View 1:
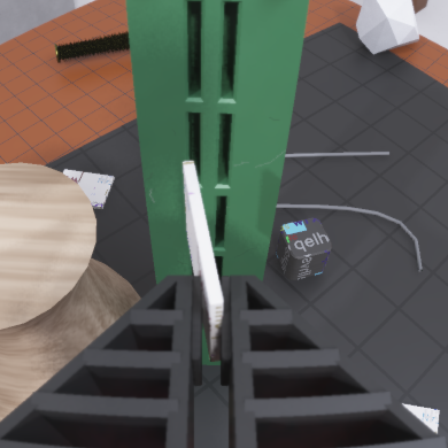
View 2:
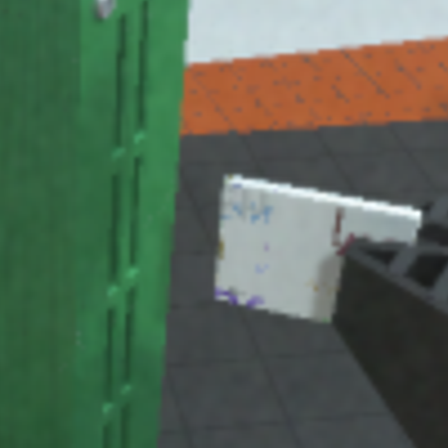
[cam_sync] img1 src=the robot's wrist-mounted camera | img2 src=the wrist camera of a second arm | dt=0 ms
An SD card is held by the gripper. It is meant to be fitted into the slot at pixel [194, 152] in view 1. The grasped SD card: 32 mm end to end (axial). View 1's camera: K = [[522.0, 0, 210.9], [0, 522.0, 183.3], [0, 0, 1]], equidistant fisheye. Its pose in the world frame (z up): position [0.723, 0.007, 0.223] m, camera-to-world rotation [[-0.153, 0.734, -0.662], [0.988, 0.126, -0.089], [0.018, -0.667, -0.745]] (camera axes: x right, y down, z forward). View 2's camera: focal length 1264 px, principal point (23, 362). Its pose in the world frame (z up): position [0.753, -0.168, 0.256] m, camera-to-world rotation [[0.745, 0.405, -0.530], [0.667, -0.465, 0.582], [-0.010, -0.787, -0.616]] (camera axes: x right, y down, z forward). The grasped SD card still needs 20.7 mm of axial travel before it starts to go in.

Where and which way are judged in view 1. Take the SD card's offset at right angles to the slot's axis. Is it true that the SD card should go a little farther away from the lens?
Yes
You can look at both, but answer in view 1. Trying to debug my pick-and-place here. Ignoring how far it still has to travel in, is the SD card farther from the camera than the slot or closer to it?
Closer
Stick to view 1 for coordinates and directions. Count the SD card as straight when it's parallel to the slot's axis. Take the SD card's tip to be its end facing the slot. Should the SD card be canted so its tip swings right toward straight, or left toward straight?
Right
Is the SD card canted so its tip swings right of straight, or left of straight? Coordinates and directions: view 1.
Left
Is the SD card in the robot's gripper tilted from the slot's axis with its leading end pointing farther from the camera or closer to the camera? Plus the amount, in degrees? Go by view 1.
Farther, 1 deg
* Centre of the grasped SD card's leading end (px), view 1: (189, 200)
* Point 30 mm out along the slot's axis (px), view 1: (187, 253)
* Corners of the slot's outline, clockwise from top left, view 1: (188, 114), (200, 114), (200, 185), (189, 185)
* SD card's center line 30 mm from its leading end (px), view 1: (214, 325)
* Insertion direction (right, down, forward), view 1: [0.03, -0.74, 0.67]
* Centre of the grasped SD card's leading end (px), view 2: (220, 238)
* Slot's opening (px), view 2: (116, 233)
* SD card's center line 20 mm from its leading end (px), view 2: (335, 261)
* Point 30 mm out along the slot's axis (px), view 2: (265, 285)
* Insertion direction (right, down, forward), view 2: [-0.82, -0.34, 0.45]
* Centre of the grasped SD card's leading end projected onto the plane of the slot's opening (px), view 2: (117, 204)
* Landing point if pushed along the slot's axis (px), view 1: (194, 134)
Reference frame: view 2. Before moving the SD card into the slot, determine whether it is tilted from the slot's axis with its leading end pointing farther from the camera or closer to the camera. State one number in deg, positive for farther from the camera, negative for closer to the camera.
-9
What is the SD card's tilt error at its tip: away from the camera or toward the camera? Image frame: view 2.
The tip is off by 9° toward the camera.
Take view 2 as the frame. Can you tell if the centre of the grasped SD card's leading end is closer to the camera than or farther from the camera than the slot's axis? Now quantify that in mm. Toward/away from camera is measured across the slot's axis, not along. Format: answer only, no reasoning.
Closer, 3.5 mm
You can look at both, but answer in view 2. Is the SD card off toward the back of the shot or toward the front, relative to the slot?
Toward the front
